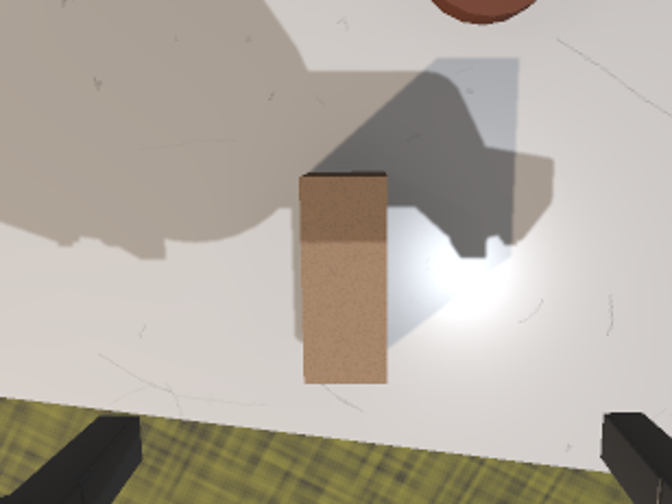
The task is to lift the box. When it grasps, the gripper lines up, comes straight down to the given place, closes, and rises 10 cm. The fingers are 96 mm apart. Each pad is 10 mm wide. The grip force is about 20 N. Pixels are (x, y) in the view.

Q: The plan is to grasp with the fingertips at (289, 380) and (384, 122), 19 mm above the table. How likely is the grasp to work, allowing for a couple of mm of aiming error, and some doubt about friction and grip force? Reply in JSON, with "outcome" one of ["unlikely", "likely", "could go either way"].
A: {"outcome": "could go either way"}
